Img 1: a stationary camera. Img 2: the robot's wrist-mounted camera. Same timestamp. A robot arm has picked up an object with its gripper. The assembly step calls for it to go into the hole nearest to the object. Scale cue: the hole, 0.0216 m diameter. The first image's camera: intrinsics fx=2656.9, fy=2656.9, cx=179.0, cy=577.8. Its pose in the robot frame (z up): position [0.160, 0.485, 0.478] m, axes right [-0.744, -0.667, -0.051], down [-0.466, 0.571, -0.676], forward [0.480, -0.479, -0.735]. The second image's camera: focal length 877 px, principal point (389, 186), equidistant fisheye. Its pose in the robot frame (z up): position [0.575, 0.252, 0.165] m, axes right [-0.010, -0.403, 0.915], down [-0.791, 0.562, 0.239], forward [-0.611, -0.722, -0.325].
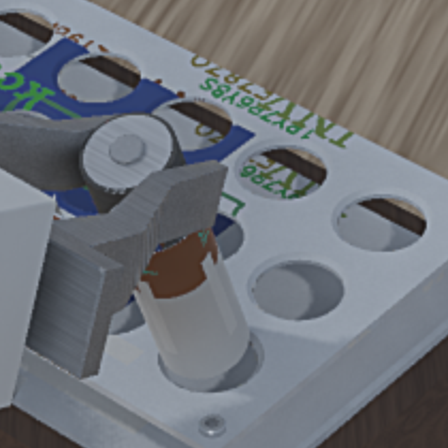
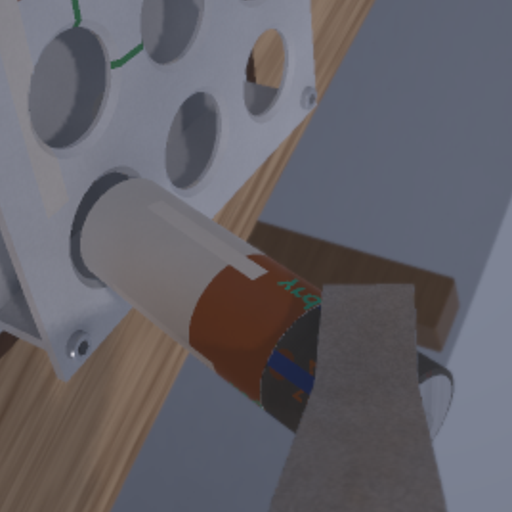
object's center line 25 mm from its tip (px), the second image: (209, 290)
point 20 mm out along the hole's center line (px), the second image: (195, 256)
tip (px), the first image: (204, 341)
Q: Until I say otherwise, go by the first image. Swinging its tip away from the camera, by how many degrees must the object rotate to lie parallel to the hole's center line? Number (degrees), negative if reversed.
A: -12
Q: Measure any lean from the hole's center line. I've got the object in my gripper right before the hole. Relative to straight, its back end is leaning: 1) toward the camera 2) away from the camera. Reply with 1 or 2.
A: 1
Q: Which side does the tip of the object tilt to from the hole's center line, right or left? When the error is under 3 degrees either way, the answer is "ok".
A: right
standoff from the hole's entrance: 4.0 mm
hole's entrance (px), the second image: (111, 228)
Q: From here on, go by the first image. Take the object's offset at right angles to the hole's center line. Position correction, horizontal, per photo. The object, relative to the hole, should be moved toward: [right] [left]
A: Right
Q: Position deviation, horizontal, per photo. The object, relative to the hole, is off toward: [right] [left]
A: Left
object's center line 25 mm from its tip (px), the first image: (179, 278)
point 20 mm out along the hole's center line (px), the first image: (207, 290)
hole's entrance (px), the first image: (211, 356)
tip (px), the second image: (124, 228)
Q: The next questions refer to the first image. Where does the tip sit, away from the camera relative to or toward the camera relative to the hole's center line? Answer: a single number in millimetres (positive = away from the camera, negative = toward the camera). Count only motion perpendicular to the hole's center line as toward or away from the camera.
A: +0.8
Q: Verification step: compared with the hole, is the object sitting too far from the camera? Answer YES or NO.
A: YES
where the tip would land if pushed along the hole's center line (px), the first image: (205, 354)
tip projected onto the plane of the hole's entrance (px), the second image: (109, 222)
